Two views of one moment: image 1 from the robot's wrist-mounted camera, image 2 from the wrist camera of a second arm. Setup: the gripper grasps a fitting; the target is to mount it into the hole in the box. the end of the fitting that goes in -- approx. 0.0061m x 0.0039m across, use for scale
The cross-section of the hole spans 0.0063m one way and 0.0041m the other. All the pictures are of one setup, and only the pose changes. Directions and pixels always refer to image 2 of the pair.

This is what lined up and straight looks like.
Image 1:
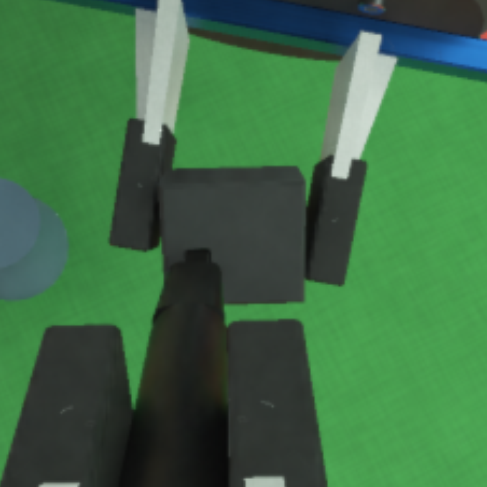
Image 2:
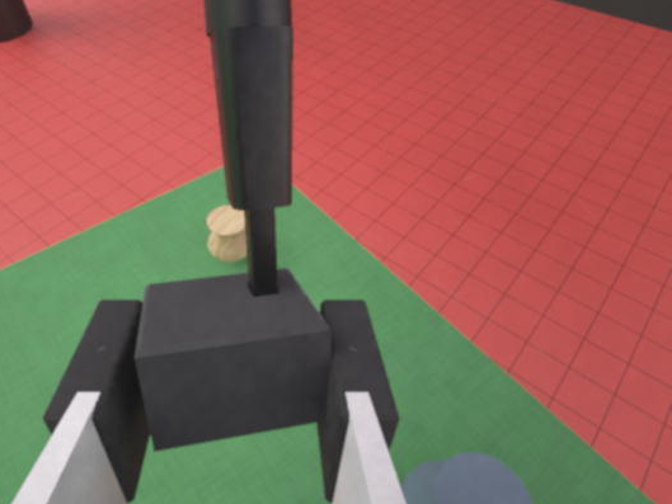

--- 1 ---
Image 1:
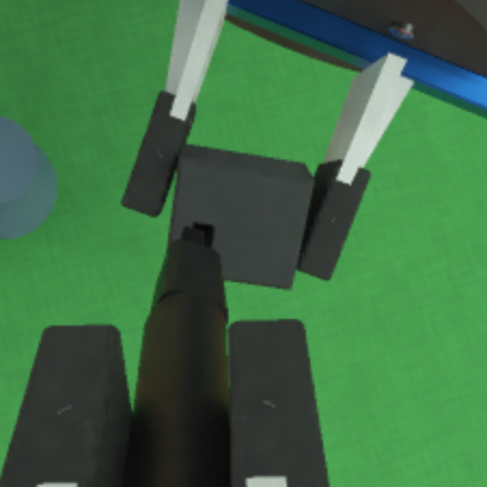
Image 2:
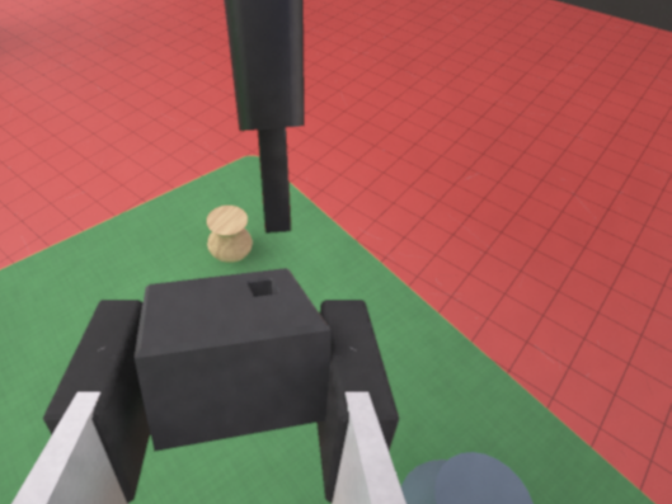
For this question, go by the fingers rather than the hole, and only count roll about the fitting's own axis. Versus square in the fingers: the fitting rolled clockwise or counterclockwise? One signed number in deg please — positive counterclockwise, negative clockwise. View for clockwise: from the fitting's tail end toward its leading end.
-21
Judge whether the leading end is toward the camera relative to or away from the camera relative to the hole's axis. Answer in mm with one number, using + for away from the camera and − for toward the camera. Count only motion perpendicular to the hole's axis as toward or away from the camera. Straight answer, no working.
-1.8
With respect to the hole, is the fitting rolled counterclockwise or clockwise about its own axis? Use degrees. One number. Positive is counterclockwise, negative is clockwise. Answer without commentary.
-10
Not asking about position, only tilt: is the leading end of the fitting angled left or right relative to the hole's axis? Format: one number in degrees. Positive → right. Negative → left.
2
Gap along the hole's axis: 10.4 mm

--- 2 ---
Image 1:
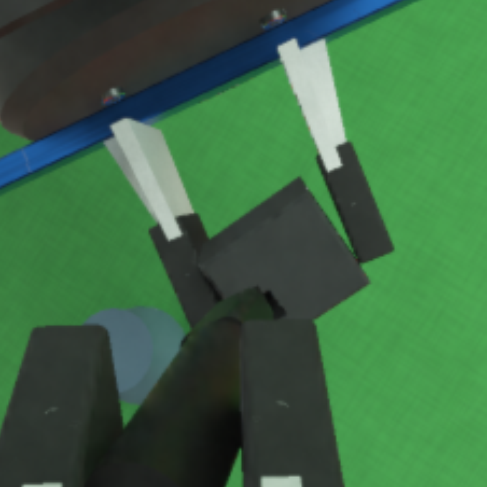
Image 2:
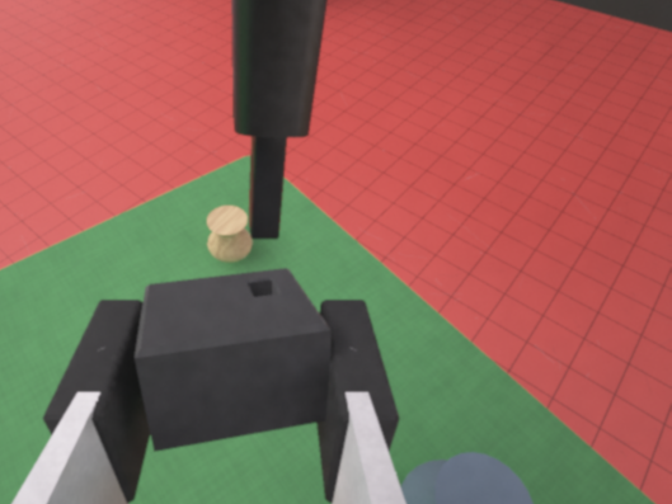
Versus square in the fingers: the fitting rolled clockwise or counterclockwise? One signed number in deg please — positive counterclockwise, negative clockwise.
27
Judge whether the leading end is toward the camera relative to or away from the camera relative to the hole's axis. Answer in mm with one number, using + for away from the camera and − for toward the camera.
-5.8
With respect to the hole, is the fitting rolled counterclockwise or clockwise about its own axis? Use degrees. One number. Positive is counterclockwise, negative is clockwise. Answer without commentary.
-6
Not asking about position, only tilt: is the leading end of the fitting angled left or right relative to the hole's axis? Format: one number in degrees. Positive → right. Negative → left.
-6
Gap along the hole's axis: 11.4 mm

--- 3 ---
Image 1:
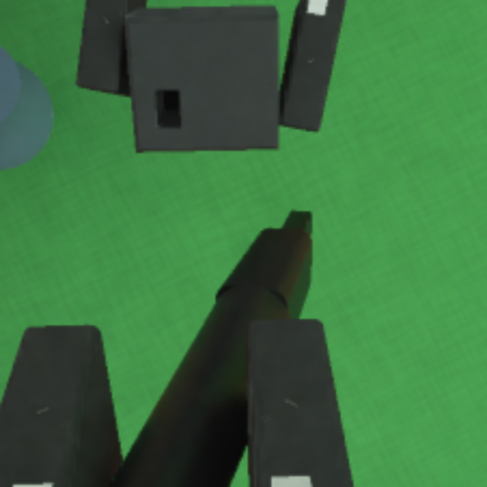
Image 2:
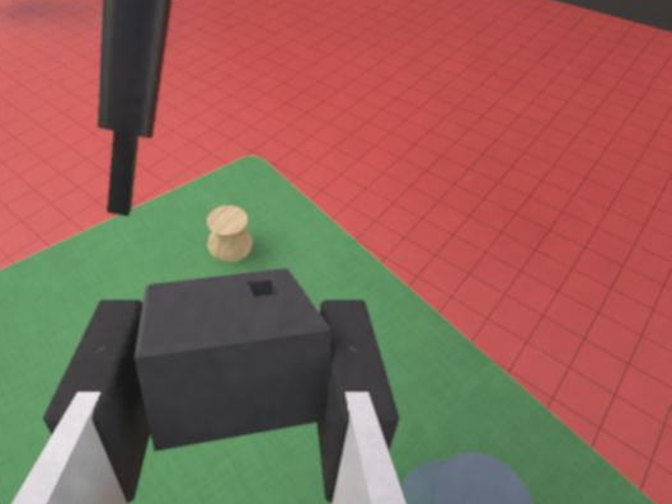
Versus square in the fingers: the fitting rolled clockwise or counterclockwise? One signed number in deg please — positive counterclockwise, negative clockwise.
0
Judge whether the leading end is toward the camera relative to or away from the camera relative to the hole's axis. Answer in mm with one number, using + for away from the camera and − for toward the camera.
18.5
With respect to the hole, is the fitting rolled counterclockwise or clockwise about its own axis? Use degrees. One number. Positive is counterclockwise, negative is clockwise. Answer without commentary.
0
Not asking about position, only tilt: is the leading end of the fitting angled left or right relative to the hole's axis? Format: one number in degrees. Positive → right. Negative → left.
-15
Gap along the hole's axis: 10.4 mm
